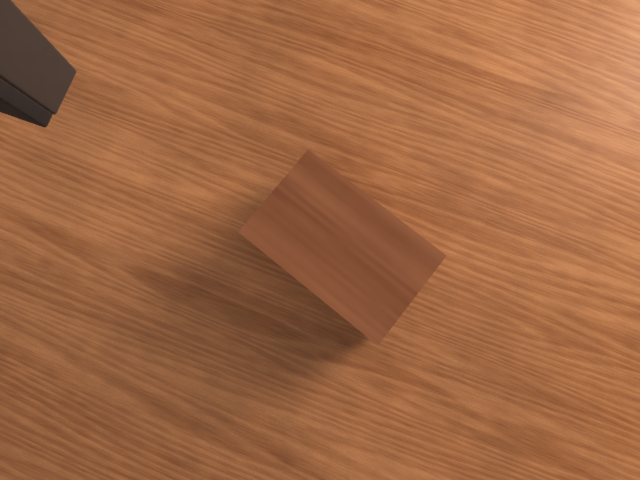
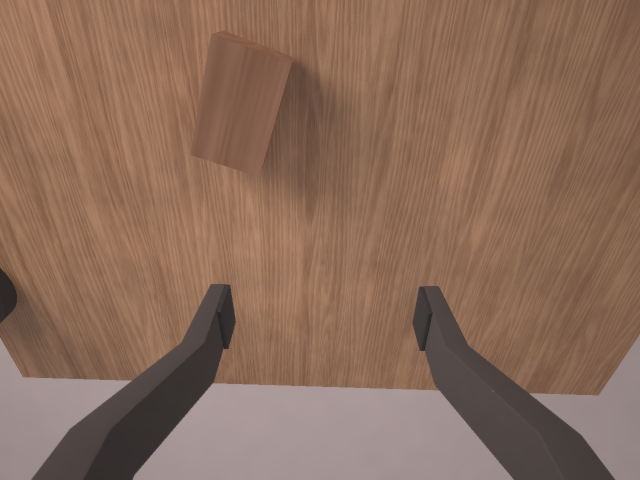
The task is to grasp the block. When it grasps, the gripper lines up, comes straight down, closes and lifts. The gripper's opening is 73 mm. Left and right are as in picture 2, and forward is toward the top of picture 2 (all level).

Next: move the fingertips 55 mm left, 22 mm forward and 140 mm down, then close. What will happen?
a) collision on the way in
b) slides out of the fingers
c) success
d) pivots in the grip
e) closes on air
c

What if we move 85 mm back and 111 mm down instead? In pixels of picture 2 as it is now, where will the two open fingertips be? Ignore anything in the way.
[276, 290] and [371, 291]

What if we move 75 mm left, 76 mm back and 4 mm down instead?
[107, 409] and [248, 410]
